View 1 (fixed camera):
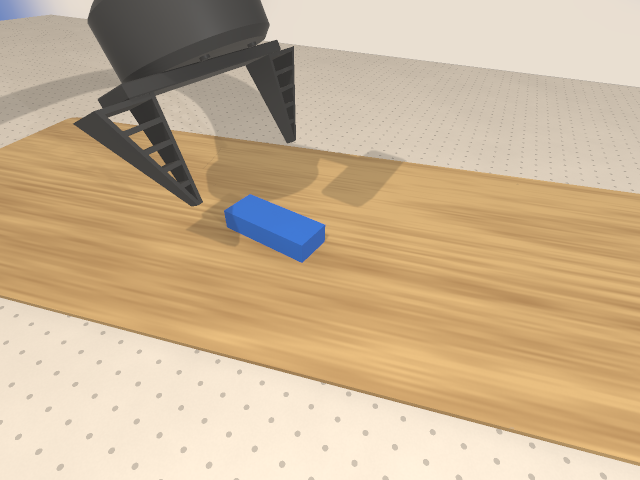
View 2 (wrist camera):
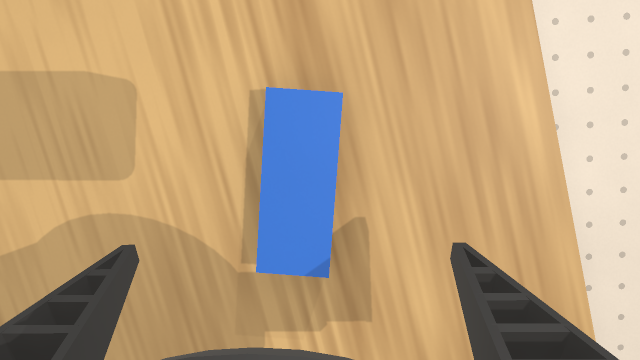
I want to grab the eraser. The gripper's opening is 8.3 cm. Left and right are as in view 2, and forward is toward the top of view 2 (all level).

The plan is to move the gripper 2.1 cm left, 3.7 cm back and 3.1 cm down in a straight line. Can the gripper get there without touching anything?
Yes.
